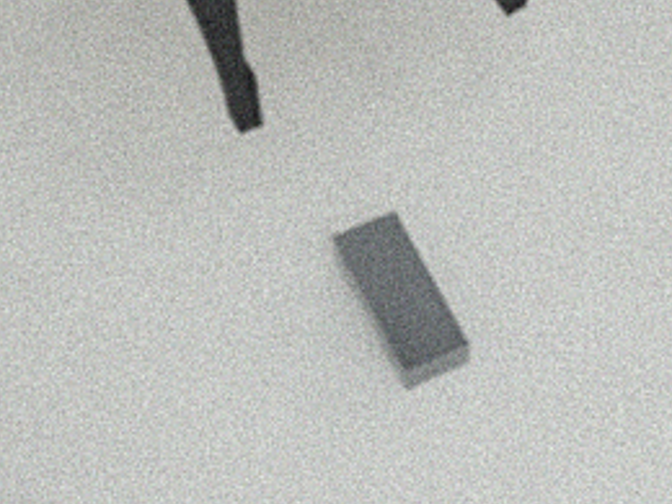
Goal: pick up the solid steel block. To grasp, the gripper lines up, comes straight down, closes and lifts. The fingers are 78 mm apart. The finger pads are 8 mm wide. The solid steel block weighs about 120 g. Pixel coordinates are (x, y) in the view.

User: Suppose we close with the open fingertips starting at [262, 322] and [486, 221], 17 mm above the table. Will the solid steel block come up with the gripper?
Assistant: No.
